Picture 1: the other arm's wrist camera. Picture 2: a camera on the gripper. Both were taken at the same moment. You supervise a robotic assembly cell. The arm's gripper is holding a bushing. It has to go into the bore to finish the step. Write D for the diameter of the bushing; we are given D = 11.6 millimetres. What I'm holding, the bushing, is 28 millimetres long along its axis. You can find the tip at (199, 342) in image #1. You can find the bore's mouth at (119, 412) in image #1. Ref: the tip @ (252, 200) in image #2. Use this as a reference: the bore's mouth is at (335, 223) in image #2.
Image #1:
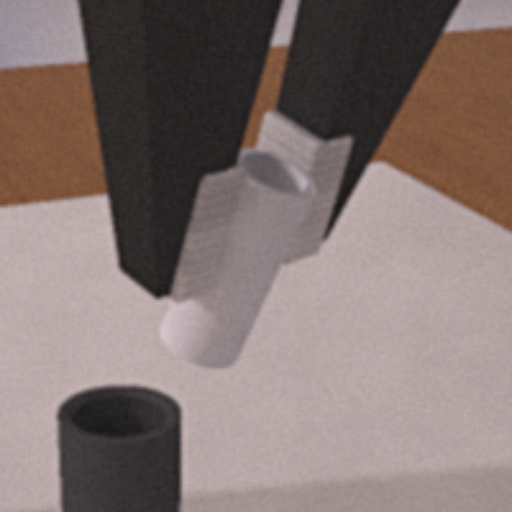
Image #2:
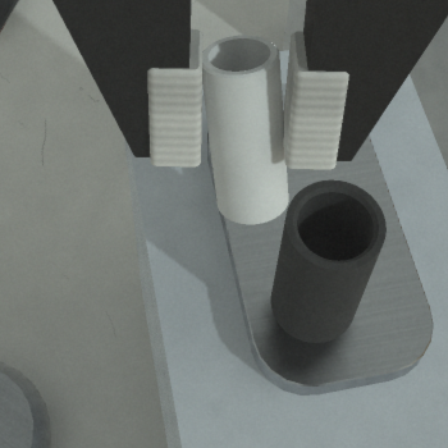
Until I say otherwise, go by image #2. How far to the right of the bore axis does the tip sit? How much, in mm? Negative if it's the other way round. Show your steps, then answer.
Tip at (252, 200), bore at (335, 223)
Gap along the axis ≈ 6.2 mm
Pushed straight in, it lands at (250, 218)
Its miss has a component of 84.7 px to the left
Scale that way ≈ 6.03 px/mm
Offset = 84.7 / 6.03 = 14.0 mm
=> -14.0
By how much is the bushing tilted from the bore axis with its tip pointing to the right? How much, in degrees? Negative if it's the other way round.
11
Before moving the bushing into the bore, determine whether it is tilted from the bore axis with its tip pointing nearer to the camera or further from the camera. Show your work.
Tip at (252, 200)
20 mm back along its center line: (243, 98)
If it were straight, that would be at (260, 132)
The difference has a component of 36.1 px further from the camera
At about 5.69 px/mm, that's 36.1 / 5.69 = 6.3 mm
Its back end leans asin(6.3 / 20) = 18° that way, so its tip points nearer to the camera
=> Nearer
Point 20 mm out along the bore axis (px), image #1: (116, 272)
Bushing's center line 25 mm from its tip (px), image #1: (266, 189)
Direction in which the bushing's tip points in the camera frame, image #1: [-0.34, 0.73, 0.59]
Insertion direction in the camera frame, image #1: [-0.01, 0.88, 0.48]
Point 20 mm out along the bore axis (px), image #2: (353, 161)
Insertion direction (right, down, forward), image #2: [-0.01, 0.56, 0.83]
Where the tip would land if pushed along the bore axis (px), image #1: (199, 382)
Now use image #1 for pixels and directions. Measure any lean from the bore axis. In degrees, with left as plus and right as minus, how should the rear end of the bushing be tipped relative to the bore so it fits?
+19°
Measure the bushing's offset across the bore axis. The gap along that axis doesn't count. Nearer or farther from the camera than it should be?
farther
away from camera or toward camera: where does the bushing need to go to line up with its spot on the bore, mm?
toward camera, 9.1 mm
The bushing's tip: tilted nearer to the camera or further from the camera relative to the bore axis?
Further
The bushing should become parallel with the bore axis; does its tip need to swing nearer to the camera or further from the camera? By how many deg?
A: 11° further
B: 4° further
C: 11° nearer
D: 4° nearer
C
